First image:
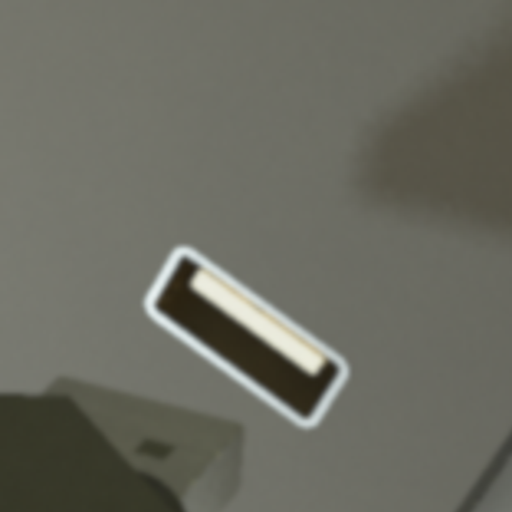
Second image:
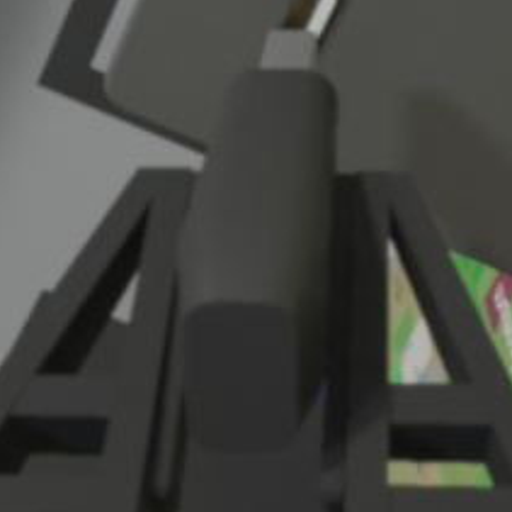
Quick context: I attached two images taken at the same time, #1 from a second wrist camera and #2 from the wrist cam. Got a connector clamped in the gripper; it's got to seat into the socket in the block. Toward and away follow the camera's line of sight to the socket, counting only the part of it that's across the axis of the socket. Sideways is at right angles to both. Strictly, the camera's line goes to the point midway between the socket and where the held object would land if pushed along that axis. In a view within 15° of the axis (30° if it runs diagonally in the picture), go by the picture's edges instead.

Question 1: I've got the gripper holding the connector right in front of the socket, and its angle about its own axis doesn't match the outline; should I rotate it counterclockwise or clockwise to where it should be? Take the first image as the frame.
Rotate it 24° clockwise.
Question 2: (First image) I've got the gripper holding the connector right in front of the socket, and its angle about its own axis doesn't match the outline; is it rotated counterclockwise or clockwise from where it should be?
It's rotated 24° counterclockwise from where it should be.
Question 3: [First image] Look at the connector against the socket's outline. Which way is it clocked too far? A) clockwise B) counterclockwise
B
